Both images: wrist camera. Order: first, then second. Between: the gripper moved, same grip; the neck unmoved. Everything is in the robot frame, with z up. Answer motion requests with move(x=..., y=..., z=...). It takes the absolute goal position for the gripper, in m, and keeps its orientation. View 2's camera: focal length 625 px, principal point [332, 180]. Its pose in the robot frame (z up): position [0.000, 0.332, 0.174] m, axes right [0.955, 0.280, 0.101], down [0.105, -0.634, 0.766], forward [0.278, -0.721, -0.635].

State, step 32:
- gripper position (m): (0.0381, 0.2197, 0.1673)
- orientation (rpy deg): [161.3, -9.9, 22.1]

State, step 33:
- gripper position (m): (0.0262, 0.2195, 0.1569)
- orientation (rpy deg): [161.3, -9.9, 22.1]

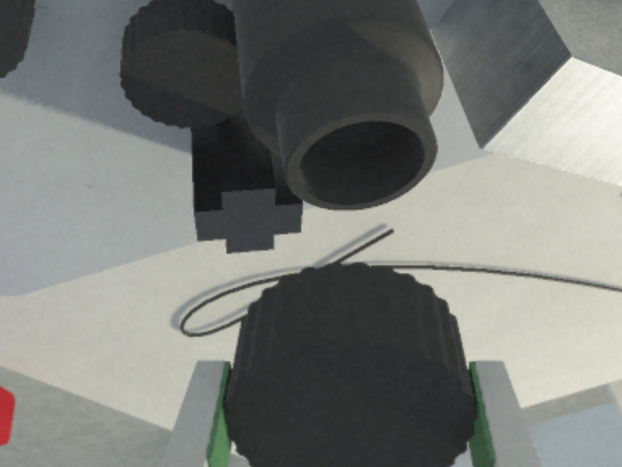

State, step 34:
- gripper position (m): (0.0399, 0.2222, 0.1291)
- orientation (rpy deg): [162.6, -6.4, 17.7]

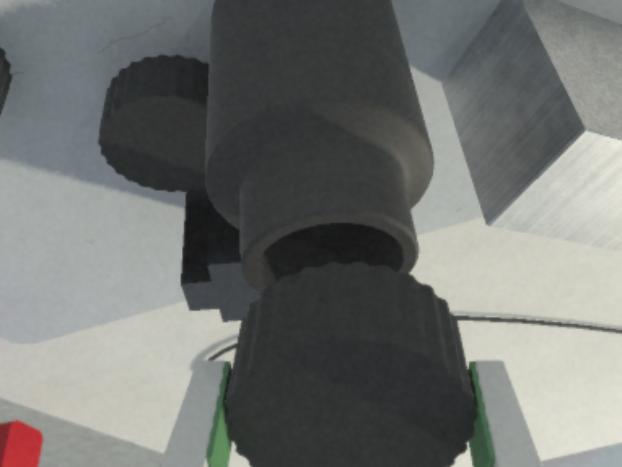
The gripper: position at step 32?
(0.0381, 0.2197, 0.1673)
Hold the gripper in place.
move(x=0.0399, y=0.2222, z=0.1291)
